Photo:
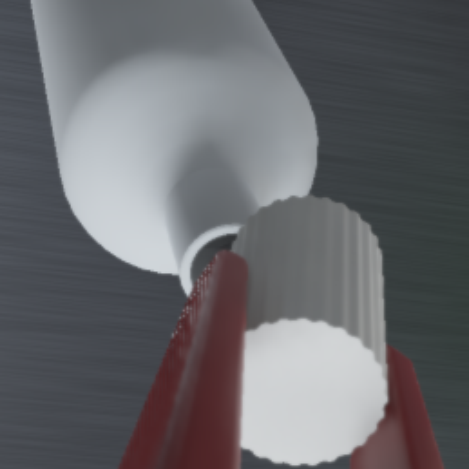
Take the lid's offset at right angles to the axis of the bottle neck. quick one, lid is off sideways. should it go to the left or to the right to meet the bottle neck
to the left
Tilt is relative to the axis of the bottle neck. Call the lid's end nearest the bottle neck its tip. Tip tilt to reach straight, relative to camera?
5° toward the camera.
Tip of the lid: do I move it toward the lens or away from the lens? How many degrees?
Toward the lens, 5°
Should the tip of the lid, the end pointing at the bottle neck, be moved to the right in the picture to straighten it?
No
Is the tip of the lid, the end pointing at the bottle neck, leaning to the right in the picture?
Yes
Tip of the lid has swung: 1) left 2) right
2
